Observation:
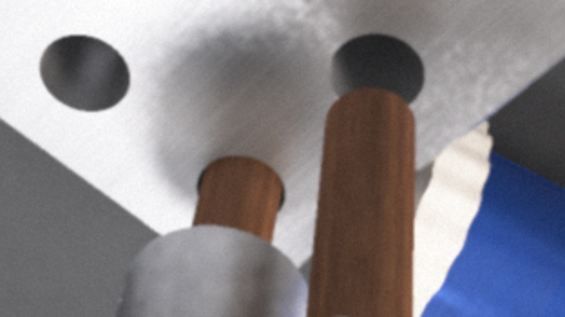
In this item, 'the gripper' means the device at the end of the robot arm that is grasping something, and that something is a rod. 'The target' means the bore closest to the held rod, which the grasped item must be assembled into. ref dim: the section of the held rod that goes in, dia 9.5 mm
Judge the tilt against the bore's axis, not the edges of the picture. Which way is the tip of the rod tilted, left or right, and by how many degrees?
Left, 1.8 degrees
